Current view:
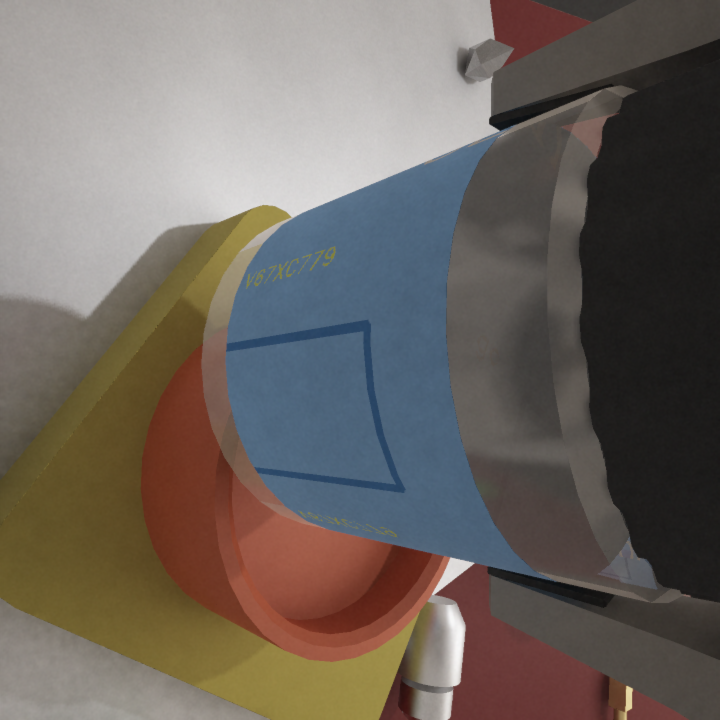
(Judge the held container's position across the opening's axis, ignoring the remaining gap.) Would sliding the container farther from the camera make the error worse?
No
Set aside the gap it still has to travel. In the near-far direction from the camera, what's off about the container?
It's too near the camera.
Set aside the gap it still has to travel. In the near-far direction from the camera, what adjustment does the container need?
Move it farther from the camera.
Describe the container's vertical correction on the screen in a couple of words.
Move it down
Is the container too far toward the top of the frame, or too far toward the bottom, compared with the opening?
Too far toward the top
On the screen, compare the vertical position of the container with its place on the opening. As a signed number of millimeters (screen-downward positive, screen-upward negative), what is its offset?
-21.2 mm
